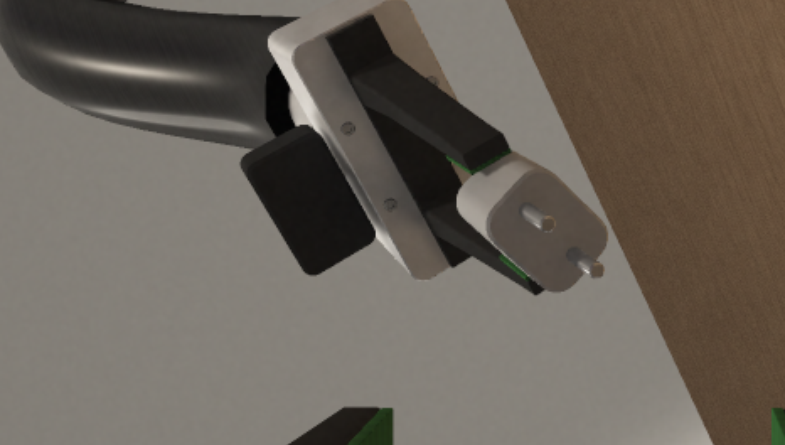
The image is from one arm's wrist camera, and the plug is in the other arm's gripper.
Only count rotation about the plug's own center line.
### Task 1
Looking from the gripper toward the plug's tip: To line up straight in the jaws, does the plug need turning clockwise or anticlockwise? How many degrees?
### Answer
18° anticlockwise

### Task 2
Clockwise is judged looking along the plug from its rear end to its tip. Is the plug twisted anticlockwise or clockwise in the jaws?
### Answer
clockwise

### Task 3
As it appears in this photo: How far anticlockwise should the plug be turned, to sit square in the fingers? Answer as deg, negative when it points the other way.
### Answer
-18

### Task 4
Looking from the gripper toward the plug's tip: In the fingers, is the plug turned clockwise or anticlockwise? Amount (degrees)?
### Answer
18° clockwise

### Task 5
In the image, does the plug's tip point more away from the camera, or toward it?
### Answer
toward
